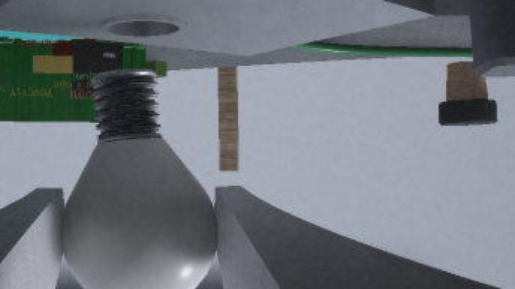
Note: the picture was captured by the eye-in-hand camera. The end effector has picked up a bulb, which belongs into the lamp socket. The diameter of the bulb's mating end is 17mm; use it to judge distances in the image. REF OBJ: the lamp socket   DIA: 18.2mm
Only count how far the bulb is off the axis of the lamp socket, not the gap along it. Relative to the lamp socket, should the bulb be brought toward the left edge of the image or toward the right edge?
It should be brought toward the right edge.
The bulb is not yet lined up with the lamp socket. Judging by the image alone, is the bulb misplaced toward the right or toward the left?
Toward the left
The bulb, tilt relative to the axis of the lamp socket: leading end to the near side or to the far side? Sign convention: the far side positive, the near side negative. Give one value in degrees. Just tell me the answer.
+2.9
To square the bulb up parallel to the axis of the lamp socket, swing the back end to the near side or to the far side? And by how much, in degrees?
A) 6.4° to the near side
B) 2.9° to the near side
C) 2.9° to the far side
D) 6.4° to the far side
C
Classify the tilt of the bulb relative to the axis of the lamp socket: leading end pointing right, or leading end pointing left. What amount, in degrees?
5.1° left
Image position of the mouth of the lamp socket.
[143, 29]
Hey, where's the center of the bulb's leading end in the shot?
[123, 75]
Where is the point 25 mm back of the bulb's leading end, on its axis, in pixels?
[133, 174]
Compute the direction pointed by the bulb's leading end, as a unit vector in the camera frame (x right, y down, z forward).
[-0.10, -0.99, 0.11]
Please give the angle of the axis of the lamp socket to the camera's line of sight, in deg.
77.5
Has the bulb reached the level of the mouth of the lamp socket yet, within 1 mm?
No
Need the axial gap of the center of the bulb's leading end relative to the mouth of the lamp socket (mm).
11.5
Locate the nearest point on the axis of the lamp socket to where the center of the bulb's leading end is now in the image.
[143, 74]
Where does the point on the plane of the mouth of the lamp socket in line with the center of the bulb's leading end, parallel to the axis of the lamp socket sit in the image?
[123, 30]
